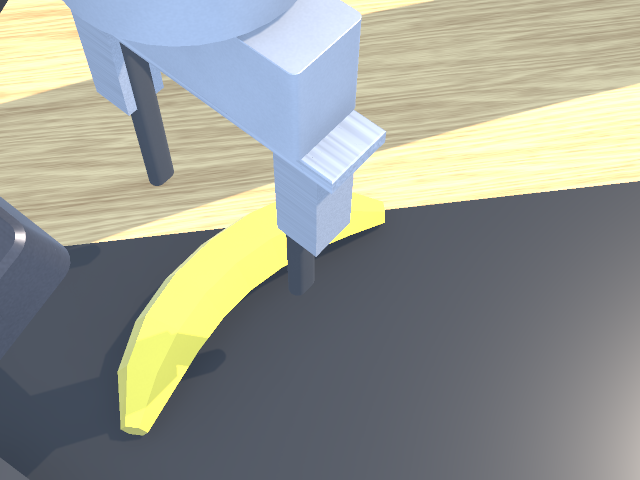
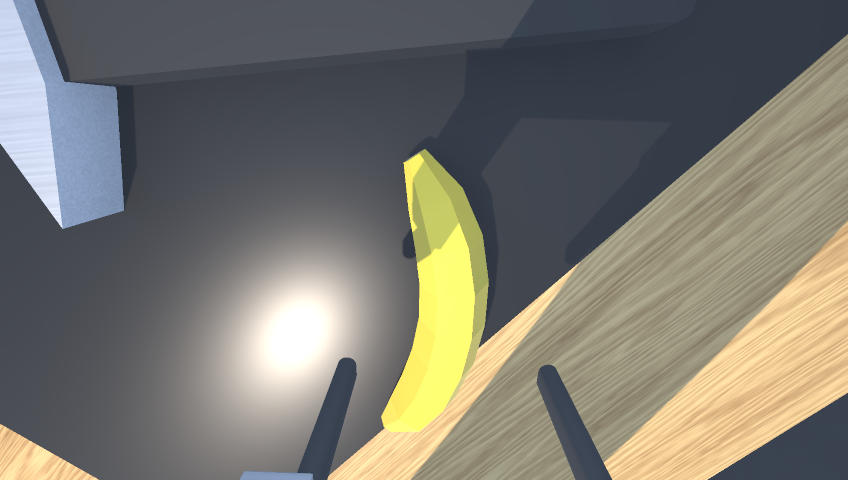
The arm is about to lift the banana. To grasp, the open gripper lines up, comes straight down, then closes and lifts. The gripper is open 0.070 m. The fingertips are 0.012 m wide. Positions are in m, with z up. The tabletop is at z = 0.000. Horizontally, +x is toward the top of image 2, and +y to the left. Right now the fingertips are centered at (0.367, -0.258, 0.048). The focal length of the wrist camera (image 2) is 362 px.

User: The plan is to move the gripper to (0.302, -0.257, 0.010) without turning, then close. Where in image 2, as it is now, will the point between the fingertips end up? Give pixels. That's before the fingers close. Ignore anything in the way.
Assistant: (441, 425)

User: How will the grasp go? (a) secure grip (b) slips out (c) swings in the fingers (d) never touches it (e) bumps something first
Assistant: b

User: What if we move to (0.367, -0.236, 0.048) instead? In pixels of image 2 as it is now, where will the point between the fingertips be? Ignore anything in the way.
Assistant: (393, 370)
